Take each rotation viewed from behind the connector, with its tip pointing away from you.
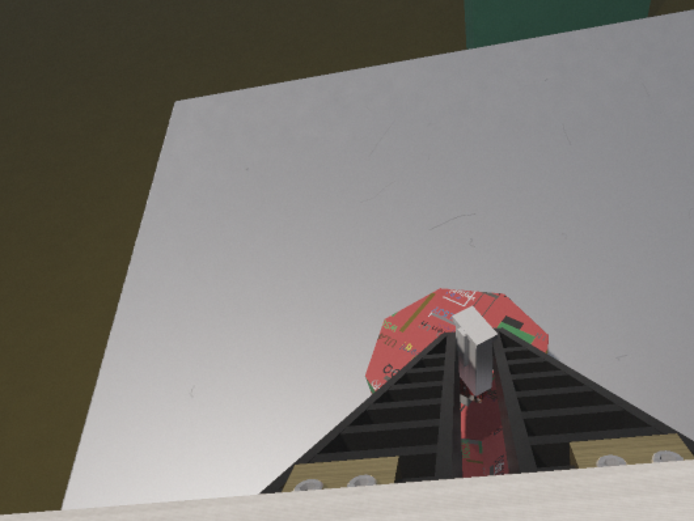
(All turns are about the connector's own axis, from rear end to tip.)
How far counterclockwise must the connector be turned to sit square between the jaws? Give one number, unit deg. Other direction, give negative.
-30

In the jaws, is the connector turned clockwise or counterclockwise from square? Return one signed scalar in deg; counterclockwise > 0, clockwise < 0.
30

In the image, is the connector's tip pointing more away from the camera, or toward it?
away
